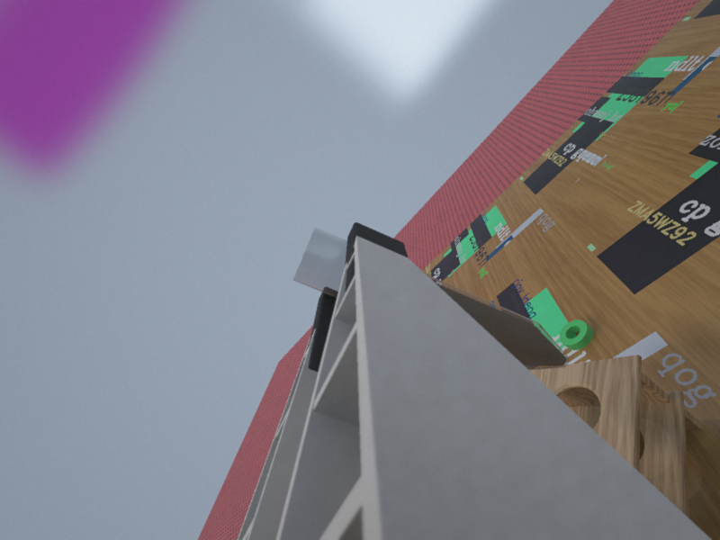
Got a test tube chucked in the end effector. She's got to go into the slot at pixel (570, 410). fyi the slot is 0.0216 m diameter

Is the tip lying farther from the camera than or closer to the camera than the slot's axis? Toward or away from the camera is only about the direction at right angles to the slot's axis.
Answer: Closer

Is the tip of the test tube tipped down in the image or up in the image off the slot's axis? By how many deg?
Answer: Up, 14.1 degrees

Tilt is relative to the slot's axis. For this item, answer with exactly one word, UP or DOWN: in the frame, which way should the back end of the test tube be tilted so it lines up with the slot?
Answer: UP

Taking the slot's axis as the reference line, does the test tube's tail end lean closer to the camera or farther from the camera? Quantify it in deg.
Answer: Farther, 0.6 degrees
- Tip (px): x=563, y=361
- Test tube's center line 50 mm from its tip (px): x=440, y=309
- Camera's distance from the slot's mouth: 17.0 cm
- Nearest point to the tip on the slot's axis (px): x=536, y=384
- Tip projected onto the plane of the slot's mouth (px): x=598, y=388
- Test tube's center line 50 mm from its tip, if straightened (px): x=460, y=278
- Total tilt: 14.1 degrees
